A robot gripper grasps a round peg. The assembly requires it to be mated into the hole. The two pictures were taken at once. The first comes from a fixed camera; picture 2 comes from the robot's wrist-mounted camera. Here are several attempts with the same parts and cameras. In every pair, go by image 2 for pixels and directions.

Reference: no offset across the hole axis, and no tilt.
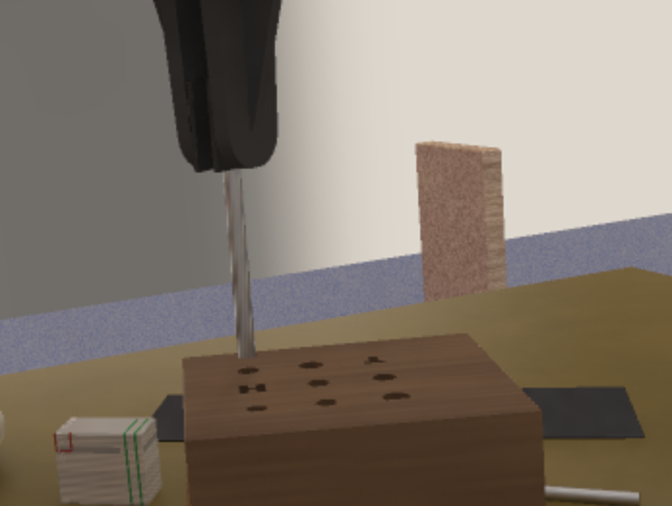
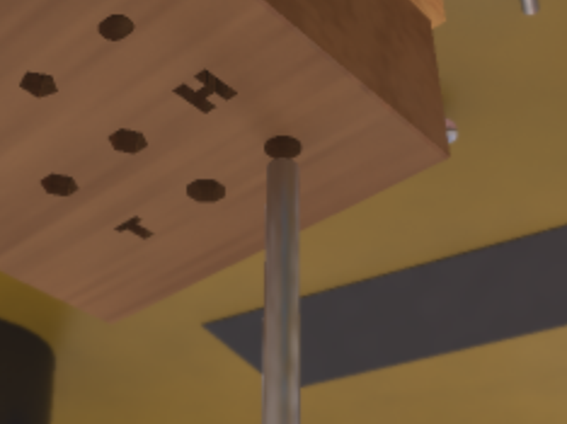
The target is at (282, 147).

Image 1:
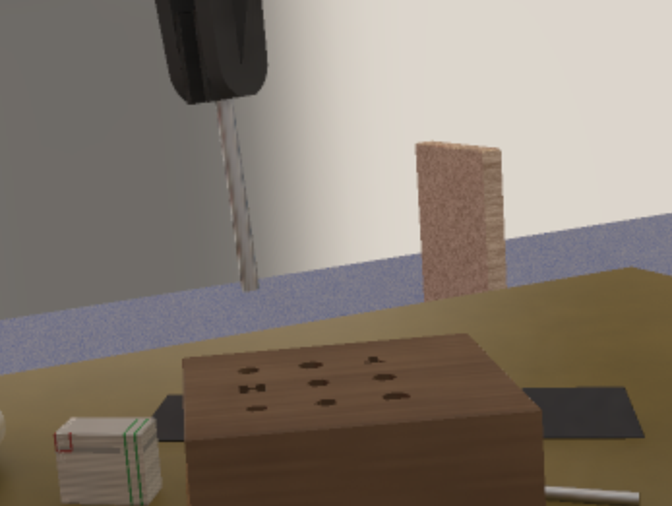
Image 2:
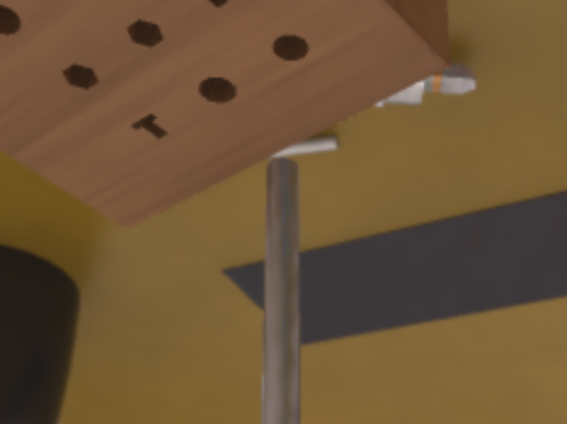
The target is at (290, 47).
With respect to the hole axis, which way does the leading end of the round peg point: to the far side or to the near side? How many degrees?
0 degrees

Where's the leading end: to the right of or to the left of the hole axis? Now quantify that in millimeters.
right, 0.7 mm

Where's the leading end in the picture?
(282, 167)

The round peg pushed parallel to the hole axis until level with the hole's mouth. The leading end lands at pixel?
(292, 67)

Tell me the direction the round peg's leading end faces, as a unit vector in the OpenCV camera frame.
[0.01, -0.76, 0.65]

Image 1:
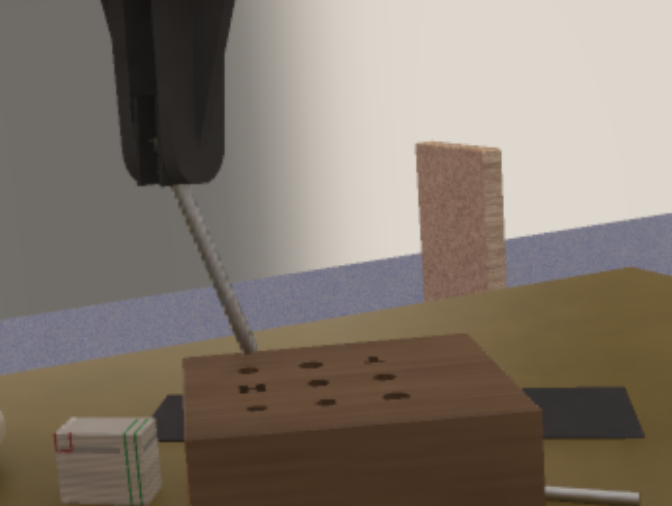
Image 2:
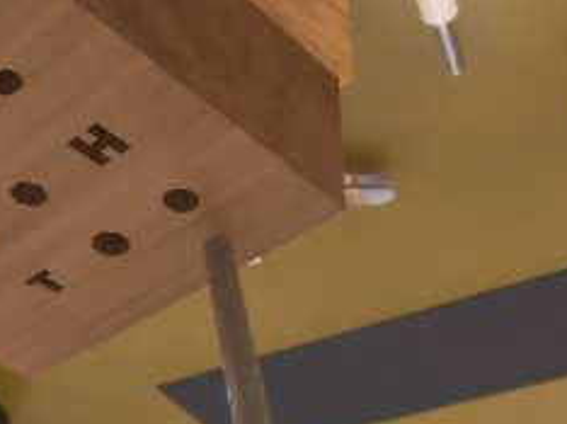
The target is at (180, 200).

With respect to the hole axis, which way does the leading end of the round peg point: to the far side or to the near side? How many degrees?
far side, 16 degrees

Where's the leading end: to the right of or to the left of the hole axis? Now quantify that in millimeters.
right, 6.3 mm

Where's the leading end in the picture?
(217, 247)

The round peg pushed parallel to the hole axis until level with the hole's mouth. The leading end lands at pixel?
(218, 233)

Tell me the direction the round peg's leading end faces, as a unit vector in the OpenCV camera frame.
[-0.18, -0.50, 0.85]

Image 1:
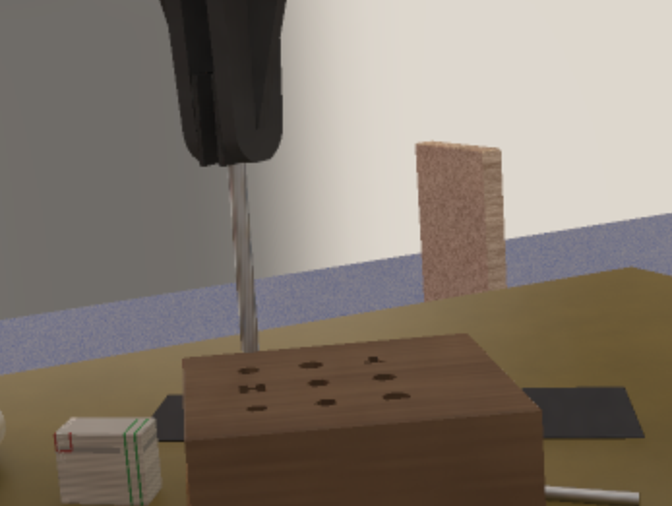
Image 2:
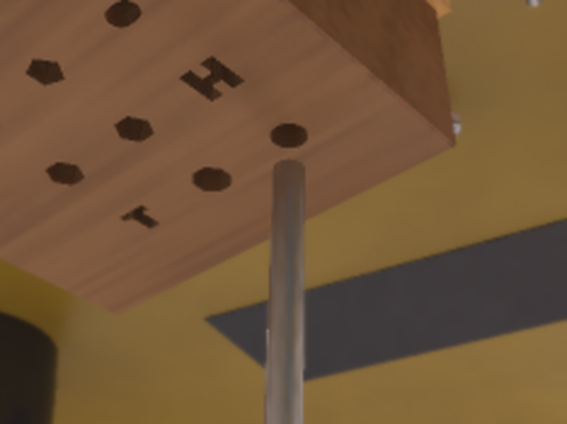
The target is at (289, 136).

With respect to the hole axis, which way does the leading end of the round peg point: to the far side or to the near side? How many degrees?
0 degrees

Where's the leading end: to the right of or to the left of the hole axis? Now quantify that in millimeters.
0.0 mm

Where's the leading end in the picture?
(289, 169)

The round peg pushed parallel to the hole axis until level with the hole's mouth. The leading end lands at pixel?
(289, 142)

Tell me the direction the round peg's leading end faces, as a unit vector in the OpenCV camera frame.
[0.02, -0.76, 0.65]

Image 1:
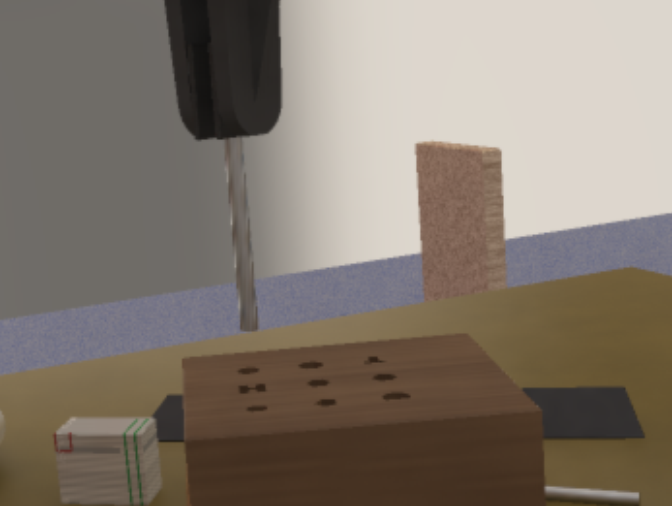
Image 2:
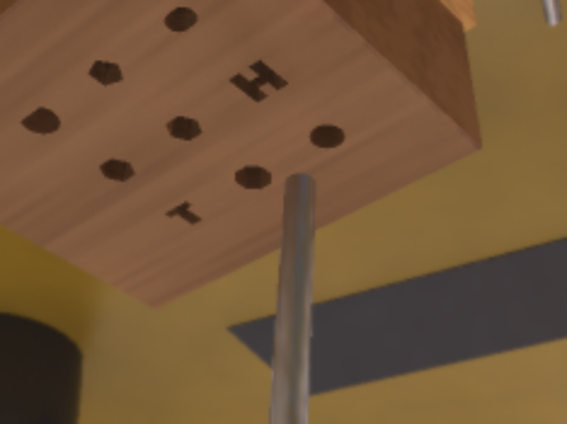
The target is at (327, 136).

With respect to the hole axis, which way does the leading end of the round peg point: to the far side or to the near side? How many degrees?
far side, 3 degrees

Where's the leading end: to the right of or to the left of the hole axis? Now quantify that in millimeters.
left, 4.1 mm

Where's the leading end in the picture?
(300, 183)

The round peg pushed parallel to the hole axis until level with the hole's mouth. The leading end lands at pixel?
(301, 122)

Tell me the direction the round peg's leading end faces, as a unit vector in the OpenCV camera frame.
[0.05, -0.71, 0.70]
